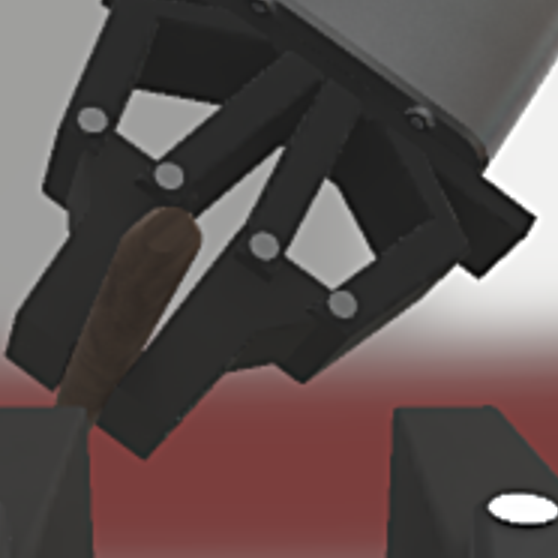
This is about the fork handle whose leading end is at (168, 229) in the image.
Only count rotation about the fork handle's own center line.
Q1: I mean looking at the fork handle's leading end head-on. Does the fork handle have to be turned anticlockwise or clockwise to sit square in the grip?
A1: Anticlockwise
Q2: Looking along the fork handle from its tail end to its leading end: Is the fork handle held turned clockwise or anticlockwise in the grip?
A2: Anticlockwise
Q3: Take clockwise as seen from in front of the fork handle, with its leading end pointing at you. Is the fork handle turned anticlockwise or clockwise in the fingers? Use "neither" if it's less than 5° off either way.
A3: Clockwise
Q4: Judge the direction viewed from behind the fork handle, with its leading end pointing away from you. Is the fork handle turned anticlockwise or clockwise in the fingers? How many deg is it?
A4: 9° anticlockwise
